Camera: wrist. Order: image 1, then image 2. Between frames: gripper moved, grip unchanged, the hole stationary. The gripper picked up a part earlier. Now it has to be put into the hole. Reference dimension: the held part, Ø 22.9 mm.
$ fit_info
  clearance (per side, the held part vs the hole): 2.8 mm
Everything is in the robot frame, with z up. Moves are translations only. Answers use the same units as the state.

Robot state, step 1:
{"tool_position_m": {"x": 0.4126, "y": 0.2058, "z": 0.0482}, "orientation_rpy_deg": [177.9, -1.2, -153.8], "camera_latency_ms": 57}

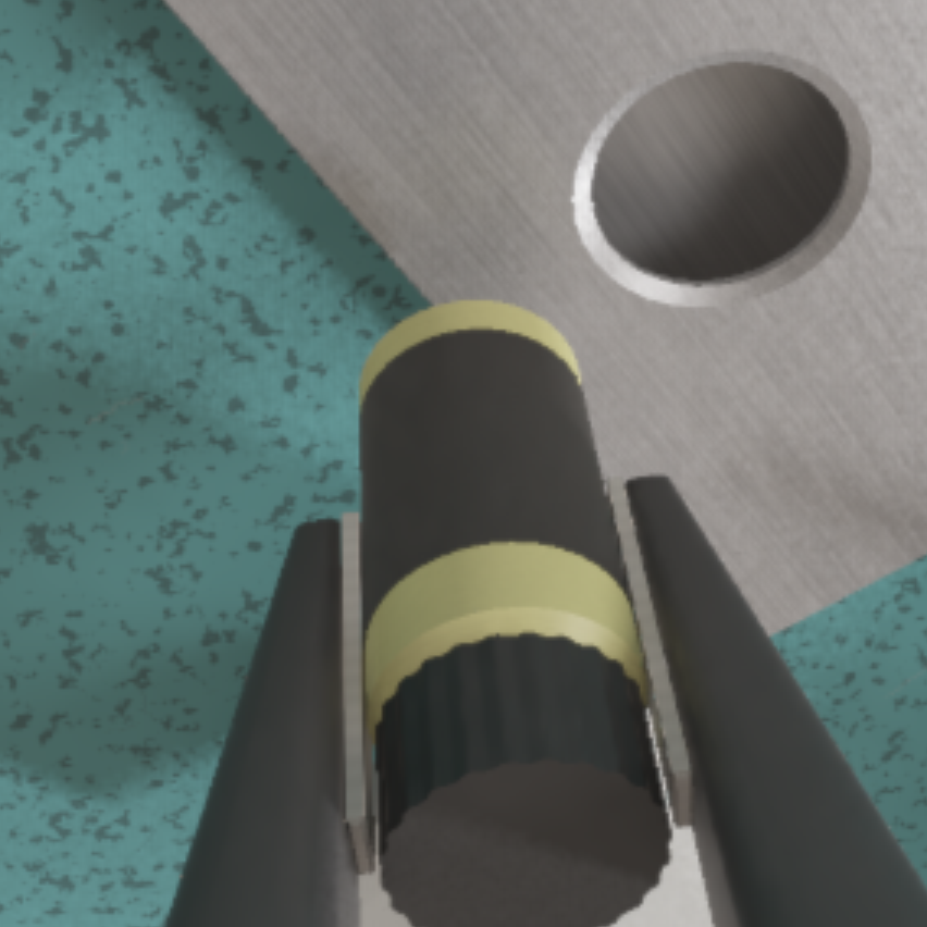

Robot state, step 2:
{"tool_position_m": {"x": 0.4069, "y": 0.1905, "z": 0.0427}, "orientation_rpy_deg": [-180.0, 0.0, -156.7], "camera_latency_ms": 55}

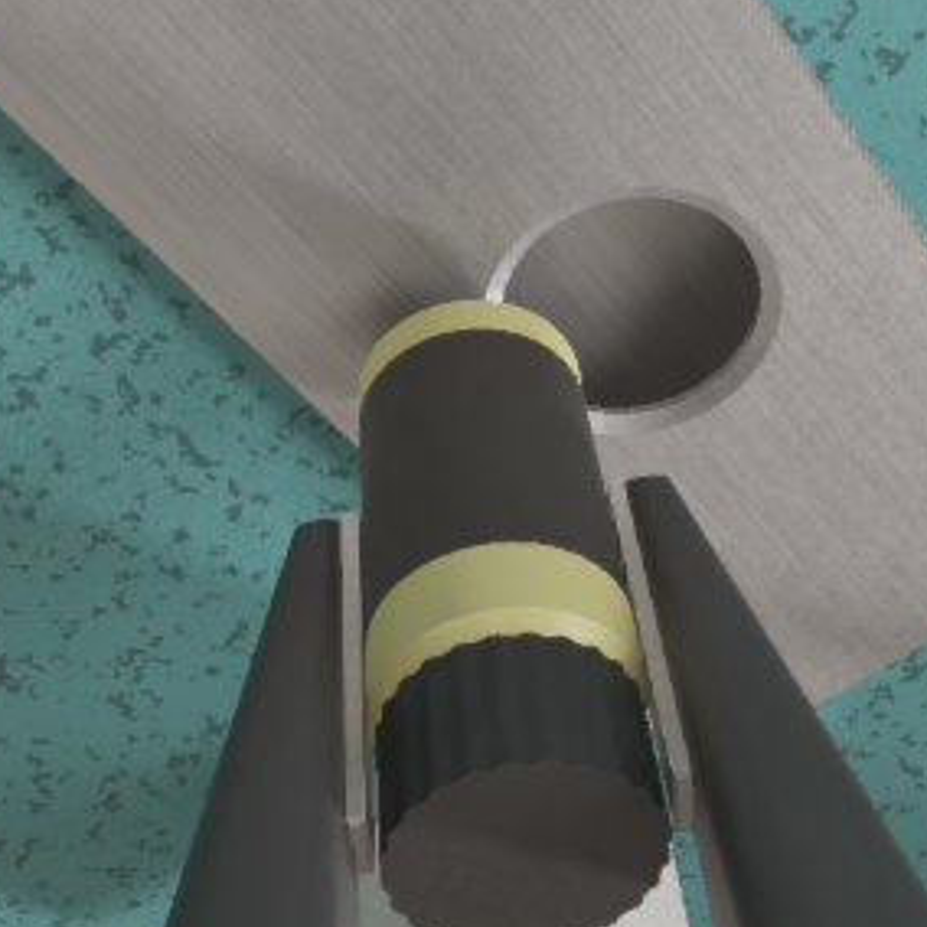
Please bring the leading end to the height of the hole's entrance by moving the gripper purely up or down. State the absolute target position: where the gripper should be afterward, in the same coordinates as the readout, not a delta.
{"x": 0.4069, "y": 0.1905, "z": 0.0381}
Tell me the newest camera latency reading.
55 ms
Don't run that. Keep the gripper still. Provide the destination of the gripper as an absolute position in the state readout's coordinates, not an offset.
{"x": 0.4069, "y": 0.1905, "z": 0.0427}
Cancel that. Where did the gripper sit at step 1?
{"x": 0.4126, "y": 0.2058, "z": 0.0482}
